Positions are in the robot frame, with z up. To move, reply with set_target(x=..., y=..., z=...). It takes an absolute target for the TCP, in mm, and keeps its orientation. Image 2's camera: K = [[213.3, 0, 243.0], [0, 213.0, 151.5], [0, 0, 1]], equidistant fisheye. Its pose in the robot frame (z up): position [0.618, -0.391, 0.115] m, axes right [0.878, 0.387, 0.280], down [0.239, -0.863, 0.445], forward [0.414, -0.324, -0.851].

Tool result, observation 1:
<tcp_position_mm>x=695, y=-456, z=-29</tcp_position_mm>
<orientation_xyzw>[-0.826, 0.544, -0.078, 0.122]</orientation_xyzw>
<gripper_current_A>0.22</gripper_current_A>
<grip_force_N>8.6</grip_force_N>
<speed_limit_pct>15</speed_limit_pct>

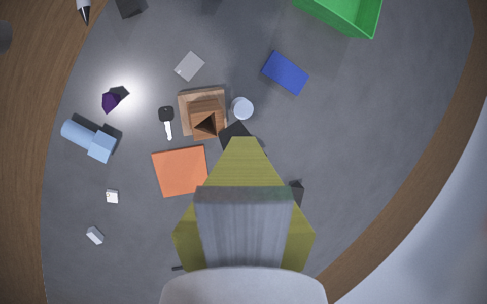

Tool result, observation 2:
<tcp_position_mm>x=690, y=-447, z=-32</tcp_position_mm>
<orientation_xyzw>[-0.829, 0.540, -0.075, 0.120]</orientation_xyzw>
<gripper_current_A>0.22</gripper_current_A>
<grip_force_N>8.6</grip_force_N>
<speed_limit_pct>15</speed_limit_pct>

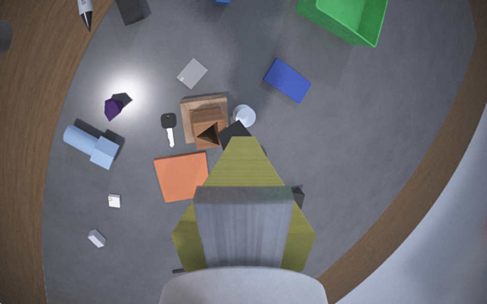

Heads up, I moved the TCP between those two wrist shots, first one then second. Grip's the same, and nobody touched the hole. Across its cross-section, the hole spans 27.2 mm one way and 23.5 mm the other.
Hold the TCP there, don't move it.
set_target(x=690, y=-447, z=-32)
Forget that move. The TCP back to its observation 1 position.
set_target(x=695, y=-456, z=-29)
